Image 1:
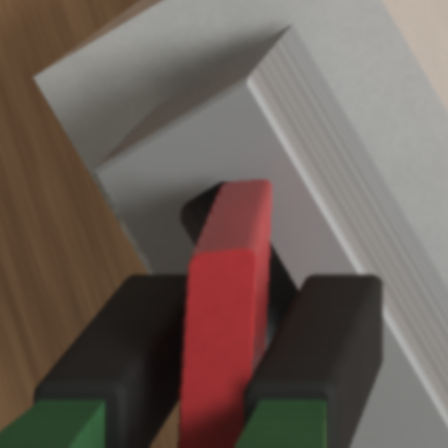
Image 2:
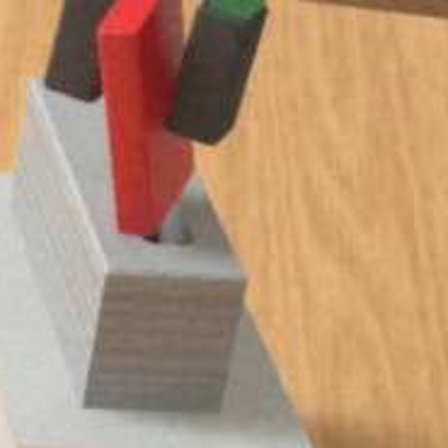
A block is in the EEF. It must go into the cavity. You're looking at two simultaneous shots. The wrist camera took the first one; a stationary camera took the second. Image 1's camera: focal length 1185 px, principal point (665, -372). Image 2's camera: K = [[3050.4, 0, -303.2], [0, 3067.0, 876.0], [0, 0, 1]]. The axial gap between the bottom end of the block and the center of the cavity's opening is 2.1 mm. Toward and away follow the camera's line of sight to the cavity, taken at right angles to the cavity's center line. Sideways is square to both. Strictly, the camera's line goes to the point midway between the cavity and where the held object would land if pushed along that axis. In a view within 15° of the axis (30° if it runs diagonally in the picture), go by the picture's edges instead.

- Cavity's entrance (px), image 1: (246, 268)
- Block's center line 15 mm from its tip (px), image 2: (147, 99)
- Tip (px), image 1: (241, 268)
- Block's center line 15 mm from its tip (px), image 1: (230, 312)

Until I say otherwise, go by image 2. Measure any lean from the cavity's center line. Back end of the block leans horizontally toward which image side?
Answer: Left

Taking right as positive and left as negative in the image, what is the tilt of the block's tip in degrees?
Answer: 14°
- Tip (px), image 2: (156, 200)
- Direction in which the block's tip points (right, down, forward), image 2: [0.18, 0.72, 0.67]
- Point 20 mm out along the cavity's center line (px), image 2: (183, 70)

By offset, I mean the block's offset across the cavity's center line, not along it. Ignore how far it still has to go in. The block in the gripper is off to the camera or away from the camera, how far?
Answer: To the camera, 0.9 mm.
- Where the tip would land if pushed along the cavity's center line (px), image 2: (153, 215)

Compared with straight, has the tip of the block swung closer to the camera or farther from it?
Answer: farther

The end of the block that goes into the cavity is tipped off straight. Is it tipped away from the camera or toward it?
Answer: away
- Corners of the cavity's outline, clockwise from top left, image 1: (173, 210), (231, 174), (319, 325), (262, 361)
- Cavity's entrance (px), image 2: (156, 212)
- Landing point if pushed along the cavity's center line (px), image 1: (247, 258)

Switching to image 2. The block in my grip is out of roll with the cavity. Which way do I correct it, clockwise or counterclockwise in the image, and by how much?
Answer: Counterclockwise, by 31°.

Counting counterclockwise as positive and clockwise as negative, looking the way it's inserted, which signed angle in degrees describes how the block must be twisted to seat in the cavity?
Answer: 31°
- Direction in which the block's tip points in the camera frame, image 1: [-0.27, 0.23, 0.94]
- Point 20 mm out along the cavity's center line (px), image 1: (185, 377)
